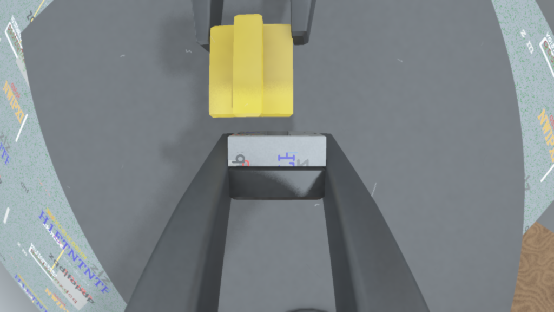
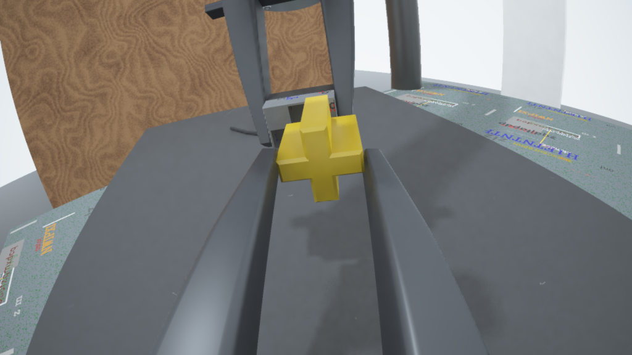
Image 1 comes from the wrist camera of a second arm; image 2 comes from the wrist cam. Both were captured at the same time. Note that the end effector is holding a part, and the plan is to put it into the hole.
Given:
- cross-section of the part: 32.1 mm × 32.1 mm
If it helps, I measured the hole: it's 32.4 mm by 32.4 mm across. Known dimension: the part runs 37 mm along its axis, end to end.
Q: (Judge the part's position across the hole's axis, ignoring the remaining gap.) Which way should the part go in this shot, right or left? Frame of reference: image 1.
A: It should go right.
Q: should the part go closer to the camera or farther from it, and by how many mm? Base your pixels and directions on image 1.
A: farther from the camera, 5 mm
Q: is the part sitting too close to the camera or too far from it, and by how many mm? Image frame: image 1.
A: too close to the camera, 5 mm
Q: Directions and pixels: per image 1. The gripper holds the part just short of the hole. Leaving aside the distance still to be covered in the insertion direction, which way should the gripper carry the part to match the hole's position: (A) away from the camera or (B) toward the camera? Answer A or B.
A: A
